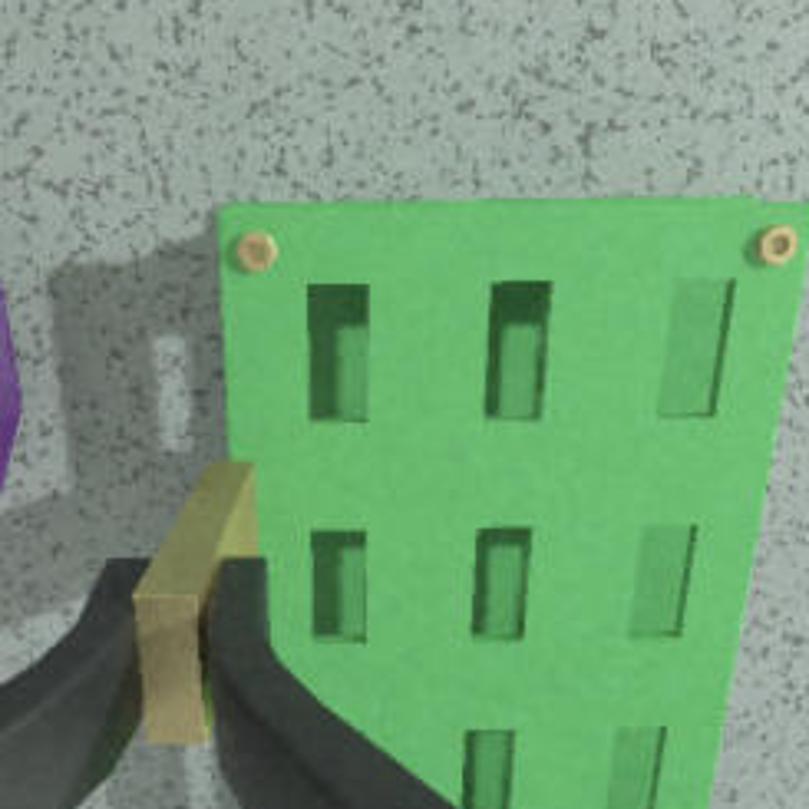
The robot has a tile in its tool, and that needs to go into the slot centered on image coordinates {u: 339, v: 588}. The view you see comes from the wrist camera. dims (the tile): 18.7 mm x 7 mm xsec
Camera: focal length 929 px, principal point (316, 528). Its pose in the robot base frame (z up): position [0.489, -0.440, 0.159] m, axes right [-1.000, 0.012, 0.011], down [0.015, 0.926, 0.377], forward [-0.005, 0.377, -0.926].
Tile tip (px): (234, 516)
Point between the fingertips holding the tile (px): (191, 600)
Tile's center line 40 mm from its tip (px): (184, 638)
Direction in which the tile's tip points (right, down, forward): [0.07, -0.37, 0.93]
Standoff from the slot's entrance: 0 mm
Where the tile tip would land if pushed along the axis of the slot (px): (235, 515)
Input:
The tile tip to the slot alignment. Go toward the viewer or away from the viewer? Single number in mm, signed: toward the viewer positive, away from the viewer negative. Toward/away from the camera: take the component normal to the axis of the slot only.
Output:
-12
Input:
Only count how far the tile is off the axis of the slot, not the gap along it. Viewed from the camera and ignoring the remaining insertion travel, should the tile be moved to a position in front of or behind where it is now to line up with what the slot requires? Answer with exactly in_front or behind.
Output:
behind
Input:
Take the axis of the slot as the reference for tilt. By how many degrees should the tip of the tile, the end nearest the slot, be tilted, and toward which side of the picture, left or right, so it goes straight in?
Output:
4.4° to the left
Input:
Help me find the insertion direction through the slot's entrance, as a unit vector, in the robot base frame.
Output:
[0.00, 0.00, -1.00]
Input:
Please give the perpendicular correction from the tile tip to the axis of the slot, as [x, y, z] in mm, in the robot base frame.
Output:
[-16.5, 13.0, 0.0]
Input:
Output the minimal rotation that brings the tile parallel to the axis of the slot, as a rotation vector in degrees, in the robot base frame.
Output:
[-1, -4, 0]
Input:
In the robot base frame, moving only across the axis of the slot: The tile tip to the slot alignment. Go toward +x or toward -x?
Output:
-x
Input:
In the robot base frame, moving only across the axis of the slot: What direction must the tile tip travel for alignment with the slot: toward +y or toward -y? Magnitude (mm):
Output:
+y, 13 mm
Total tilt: 4.4°
